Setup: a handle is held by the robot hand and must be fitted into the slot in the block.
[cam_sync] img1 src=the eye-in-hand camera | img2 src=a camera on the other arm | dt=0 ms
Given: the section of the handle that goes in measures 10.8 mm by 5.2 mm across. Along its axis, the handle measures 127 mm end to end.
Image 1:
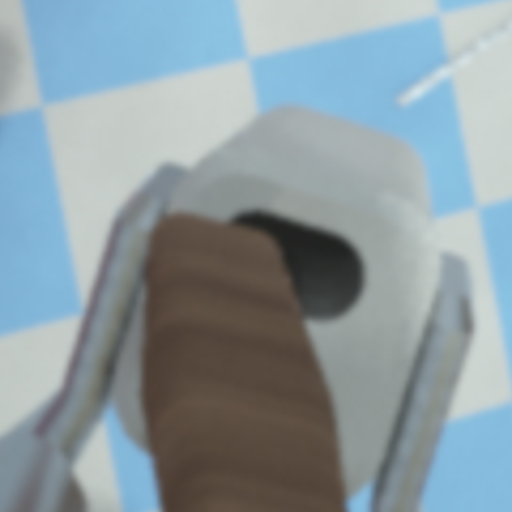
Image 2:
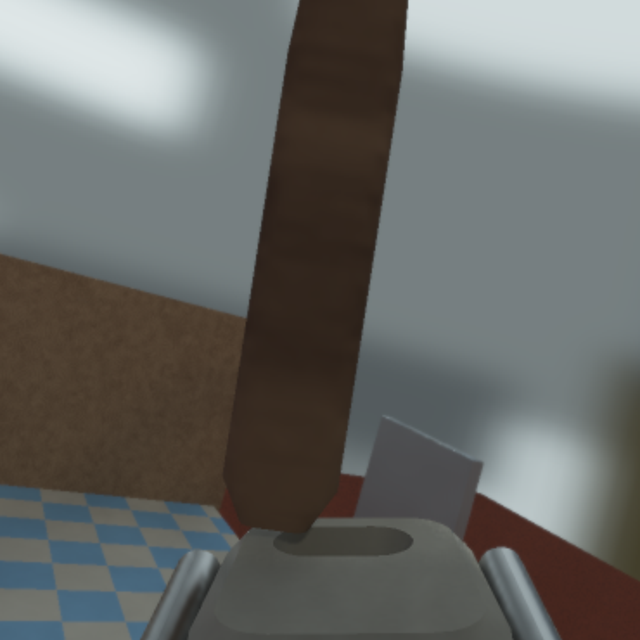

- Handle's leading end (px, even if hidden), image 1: (212, 243)
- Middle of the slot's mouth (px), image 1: (288, 265)
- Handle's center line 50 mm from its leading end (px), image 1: (244, 441)
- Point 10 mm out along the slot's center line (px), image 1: (279, 287)
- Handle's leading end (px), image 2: (274, 524)
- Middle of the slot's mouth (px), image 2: (343, 540)
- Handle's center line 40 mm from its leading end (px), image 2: (339, 99)
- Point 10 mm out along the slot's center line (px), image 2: (342, 432)
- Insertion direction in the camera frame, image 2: [0.01, 1.00, -0.01]
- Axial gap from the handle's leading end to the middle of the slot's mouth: 1.5 mm
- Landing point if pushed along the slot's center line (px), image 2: (274, 540)
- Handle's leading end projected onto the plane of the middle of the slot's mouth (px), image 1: (214, 241)
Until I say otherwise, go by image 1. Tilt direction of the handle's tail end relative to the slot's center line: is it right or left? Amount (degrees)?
Right, 9°
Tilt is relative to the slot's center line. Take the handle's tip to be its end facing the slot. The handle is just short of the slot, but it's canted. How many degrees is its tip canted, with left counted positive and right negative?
+9°
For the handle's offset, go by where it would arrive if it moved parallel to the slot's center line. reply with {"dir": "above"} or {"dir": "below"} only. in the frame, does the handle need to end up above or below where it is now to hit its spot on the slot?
{"dir": "below"}
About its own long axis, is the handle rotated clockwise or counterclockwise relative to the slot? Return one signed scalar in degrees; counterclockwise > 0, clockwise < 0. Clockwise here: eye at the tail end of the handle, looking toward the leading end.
2
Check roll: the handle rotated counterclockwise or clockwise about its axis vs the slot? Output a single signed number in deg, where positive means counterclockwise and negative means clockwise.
2
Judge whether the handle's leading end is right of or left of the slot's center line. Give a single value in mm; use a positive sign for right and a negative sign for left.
-6.1
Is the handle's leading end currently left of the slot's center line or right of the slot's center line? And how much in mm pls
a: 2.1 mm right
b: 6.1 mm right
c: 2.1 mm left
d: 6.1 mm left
d
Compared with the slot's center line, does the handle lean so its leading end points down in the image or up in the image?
Up
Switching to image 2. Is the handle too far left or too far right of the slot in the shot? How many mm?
Left, 6.4 mm
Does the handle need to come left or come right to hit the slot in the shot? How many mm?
Right, 6.4 mm
